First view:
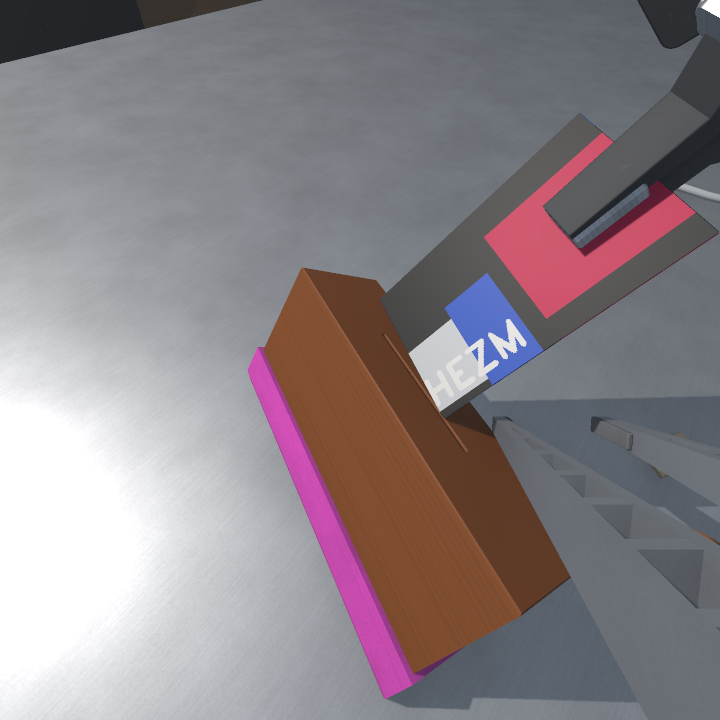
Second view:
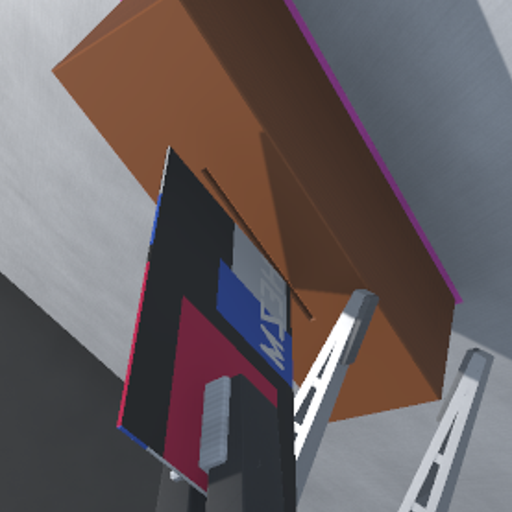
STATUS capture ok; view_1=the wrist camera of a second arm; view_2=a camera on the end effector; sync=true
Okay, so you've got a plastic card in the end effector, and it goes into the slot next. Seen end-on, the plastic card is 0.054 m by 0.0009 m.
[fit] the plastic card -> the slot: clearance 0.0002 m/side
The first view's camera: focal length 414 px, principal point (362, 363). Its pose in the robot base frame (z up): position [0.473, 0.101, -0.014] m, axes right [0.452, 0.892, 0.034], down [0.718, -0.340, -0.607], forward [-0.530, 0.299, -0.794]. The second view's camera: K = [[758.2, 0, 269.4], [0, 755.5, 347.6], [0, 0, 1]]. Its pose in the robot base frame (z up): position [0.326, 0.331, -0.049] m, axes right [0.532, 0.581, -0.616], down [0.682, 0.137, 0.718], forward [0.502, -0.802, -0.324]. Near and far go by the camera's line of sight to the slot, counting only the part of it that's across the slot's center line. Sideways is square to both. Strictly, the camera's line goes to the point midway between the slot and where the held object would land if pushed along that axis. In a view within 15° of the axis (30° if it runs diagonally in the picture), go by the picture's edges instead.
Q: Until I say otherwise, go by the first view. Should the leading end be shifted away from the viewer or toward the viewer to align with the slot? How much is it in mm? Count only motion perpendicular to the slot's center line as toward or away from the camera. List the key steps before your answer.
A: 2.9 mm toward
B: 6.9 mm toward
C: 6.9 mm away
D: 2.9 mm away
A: The first view: leading end at (409, 354), slot at (420, 386)
The second view: leading end at (233, 223), slot at (261, 249)
Let g be the gap along the axis, d the offset away from the first view's camera, and s the offset to the right in the first view
s ≈ -10.3 mm
In the first view it looks 6.6 mm out along the axis: 0.86 g + 0.52 d + 0.02 s = 6.6
In the second view it looks -3.5 mm out along the axis: 0.66 g - 0.75 d + 0.08 s = -3.5
Solving: g = 3.8 mm, d = 6.9 mm
=> B

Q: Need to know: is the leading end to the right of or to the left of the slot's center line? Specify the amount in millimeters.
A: 10.3 mm left

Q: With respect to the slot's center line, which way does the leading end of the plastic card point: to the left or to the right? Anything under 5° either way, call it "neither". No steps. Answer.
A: left
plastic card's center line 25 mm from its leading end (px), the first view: (463, 310)
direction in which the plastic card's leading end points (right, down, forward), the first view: [-0.68, 0.58, 0.46]
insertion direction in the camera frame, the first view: [-0.46, 0.70, 0.55]
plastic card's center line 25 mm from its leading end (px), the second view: (230, 285)
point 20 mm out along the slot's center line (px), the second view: (241, 297)
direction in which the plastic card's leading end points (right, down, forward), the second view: [0.00, -0.71, 0.70]
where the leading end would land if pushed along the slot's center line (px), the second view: (237, 214)
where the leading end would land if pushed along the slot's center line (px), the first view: (403, 361)
